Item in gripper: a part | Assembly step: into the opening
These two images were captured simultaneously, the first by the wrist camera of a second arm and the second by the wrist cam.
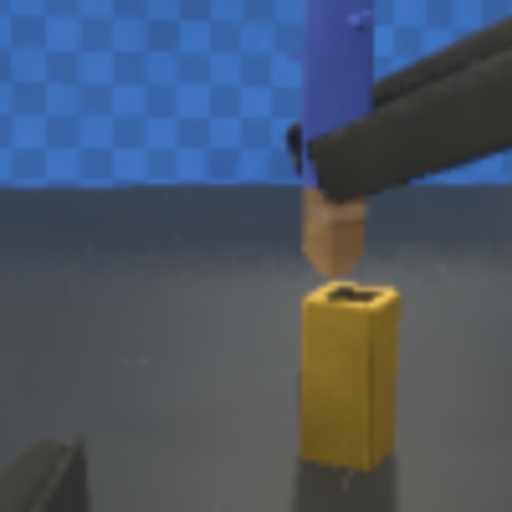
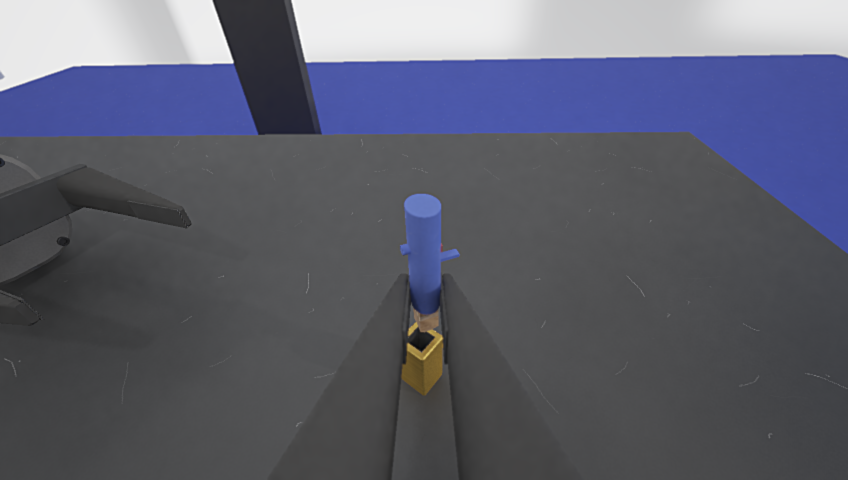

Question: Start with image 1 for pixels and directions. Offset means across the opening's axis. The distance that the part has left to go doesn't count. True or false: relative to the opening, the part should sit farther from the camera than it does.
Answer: False
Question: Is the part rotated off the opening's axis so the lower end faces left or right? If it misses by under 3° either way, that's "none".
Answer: none
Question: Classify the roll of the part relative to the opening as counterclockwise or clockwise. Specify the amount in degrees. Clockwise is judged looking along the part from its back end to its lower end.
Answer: Clockwise, 30°
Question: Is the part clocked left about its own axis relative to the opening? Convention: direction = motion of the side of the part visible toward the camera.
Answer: Yes
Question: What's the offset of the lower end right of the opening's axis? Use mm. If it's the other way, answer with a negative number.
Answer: -3
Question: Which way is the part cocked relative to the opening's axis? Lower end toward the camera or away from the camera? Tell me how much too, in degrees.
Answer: 0°
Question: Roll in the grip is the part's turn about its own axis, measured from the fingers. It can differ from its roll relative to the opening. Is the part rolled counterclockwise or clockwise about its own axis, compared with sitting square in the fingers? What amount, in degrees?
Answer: Counterclockwise, 21°
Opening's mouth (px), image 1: x=353, y=294
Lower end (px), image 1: x=332, y=275
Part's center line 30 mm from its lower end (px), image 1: x=338, y=68
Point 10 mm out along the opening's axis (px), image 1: x=355, y=227
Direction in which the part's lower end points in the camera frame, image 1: [-0.05, 0.97, 0.26]
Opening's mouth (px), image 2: x=420, y=338
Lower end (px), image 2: x=426, y=328
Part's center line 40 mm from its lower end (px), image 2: x=423, y=236
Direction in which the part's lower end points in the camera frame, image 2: [0.02, 0.76, 0.65]
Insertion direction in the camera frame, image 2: [0.02, 0.76, 0.65]
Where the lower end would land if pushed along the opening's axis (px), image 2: x=426, y=332
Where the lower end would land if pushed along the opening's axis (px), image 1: x=332, y=291
